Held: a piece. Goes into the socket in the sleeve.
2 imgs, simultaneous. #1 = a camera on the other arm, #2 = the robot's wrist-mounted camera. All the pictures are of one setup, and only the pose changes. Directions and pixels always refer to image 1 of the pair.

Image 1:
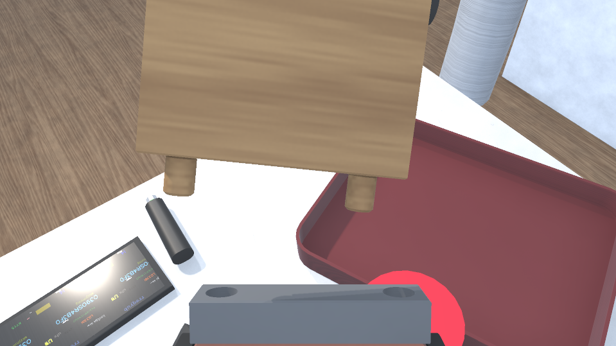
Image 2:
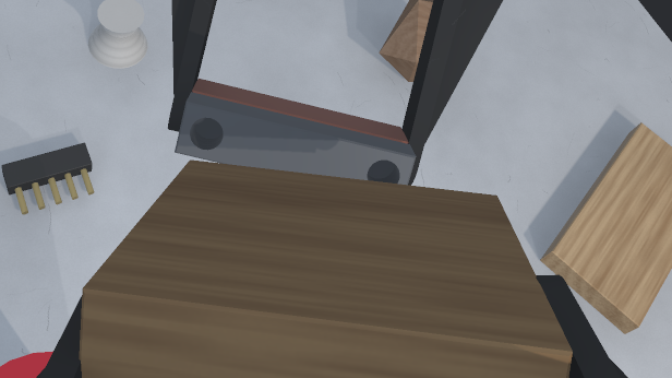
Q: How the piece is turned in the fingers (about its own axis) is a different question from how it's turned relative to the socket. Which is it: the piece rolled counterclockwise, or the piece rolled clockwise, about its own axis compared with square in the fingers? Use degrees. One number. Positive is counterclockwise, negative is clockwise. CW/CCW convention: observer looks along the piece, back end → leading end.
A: -7
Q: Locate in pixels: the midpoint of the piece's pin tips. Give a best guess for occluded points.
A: (271, 202)

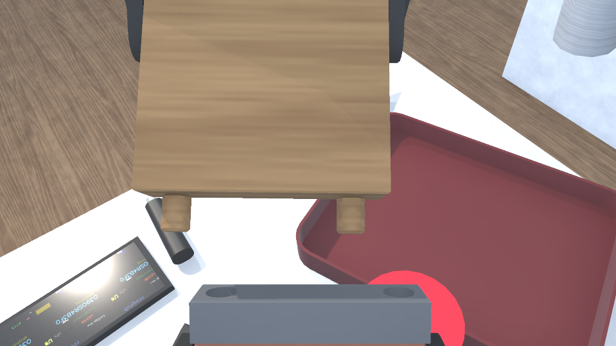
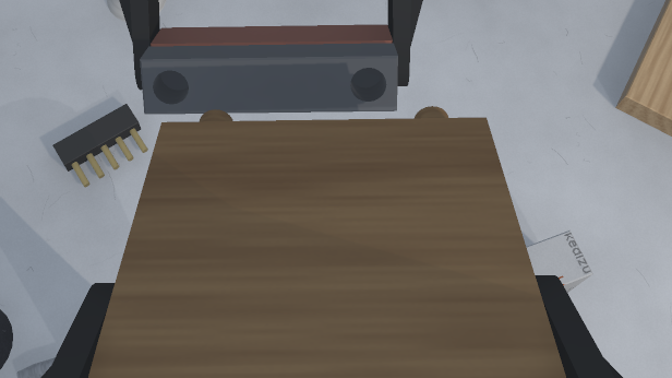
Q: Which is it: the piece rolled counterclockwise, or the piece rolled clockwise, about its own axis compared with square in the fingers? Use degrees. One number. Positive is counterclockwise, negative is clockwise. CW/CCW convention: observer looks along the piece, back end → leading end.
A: 0
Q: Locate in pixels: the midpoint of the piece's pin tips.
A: (263, 232)

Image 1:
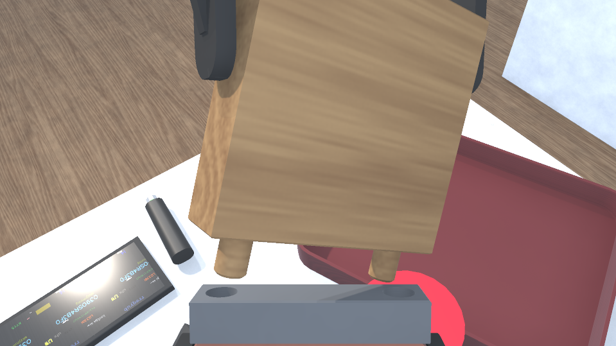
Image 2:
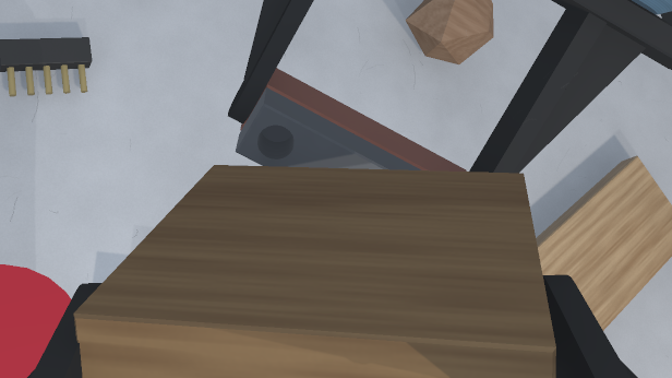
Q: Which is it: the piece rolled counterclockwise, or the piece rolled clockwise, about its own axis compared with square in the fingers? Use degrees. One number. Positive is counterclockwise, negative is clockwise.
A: 1
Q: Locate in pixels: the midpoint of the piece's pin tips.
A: (313, 276)

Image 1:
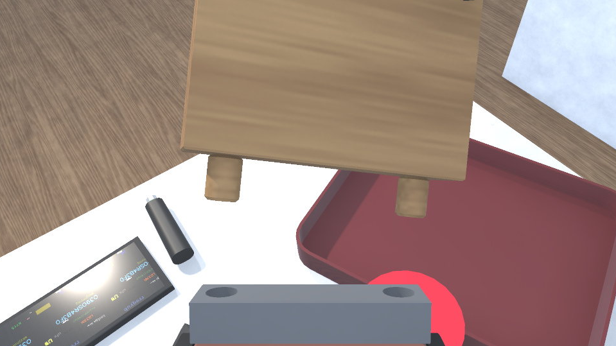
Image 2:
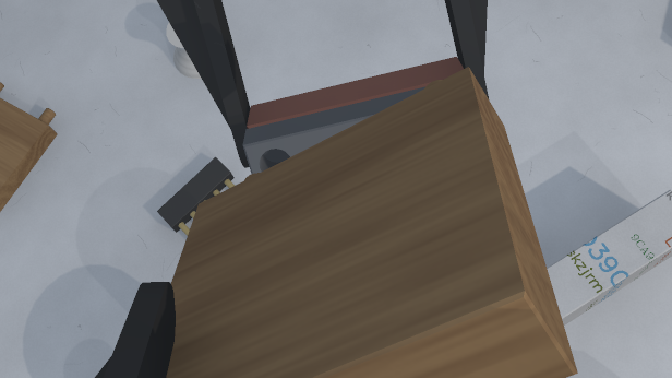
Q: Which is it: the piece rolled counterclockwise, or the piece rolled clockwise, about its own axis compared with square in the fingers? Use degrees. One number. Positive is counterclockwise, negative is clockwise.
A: 31
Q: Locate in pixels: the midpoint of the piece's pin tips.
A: (322, 209)

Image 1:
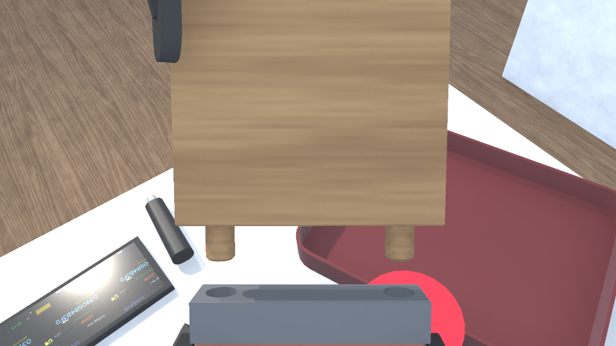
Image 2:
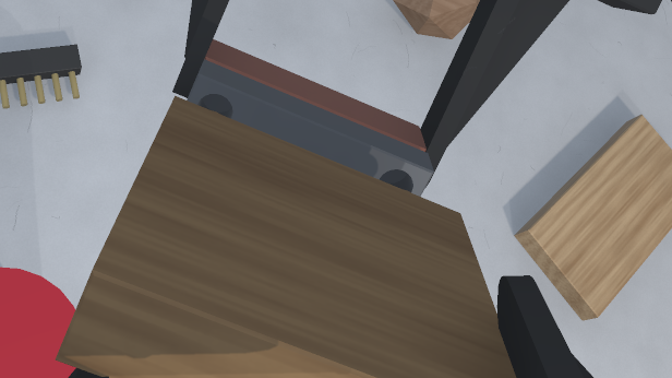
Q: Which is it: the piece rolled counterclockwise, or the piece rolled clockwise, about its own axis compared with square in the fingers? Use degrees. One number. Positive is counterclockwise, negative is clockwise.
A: -25
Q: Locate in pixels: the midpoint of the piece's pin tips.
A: (309, 258)
